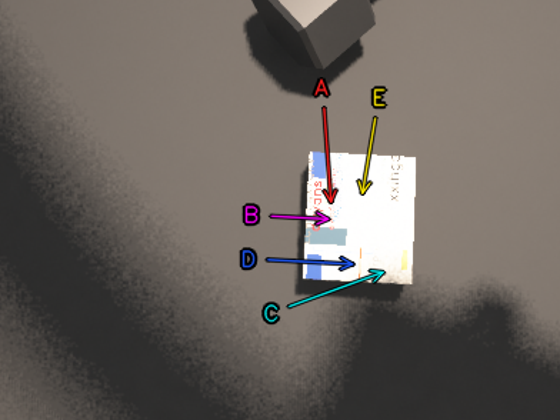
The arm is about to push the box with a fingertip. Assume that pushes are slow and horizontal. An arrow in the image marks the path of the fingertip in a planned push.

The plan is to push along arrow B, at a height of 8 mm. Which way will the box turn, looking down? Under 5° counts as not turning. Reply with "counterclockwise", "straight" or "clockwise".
straight
